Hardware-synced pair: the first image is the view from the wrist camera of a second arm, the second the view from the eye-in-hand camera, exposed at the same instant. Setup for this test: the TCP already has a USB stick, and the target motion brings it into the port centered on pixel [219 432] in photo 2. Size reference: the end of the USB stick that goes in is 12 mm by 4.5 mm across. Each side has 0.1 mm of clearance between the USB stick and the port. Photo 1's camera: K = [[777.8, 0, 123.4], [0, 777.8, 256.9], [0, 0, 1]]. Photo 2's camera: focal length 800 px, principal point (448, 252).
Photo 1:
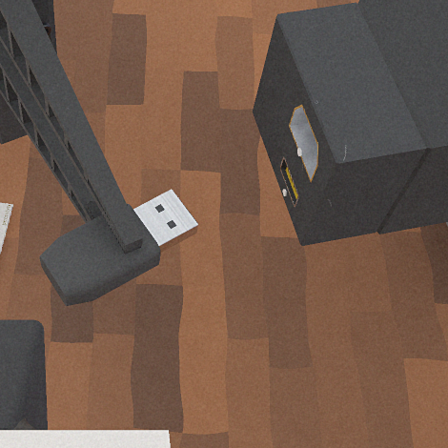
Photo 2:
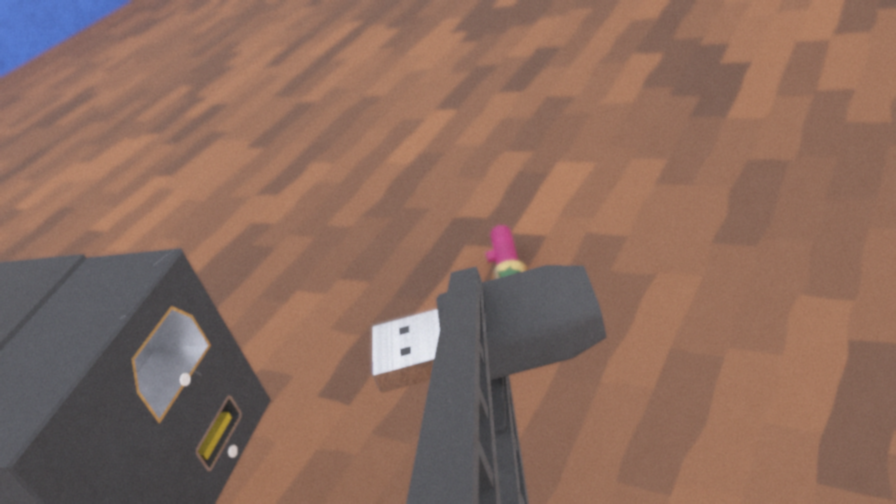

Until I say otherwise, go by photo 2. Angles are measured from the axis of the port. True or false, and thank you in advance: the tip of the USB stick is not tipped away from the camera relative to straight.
True

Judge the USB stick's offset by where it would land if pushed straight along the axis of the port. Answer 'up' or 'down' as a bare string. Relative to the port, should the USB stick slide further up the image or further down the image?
down

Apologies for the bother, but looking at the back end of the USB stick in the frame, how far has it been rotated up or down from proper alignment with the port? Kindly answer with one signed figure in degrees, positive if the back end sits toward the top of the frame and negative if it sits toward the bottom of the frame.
+13.6°

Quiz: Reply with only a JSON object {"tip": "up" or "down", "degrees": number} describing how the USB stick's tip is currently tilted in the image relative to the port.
{"tip": "down", "degrees": 13.6}

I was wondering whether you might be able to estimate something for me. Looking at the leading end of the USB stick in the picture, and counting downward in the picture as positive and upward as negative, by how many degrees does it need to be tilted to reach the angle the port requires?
-13.6°
